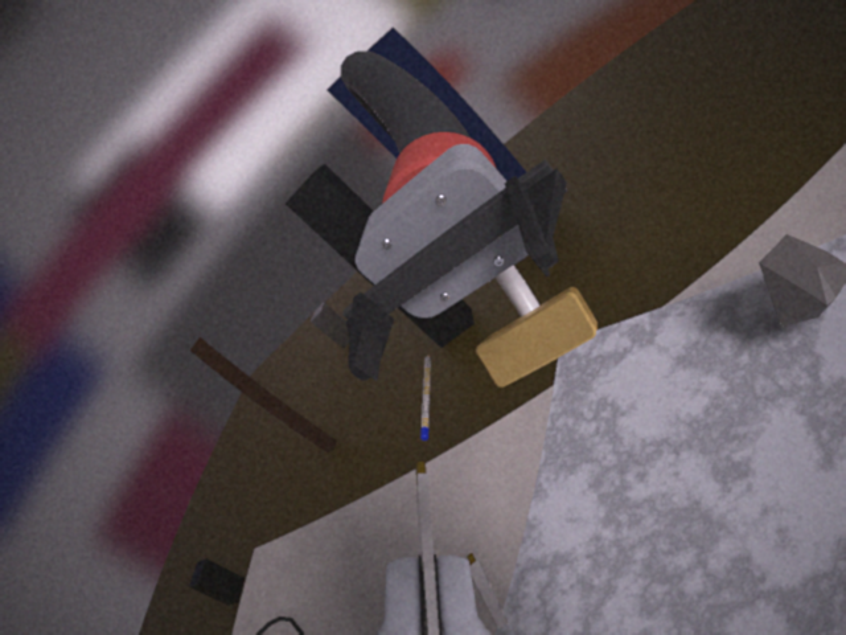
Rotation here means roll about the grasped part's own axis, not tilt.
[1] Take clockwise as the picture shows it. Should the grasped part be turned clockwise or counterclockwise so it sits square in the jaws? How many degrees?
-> counterclockwise, 6 degrees
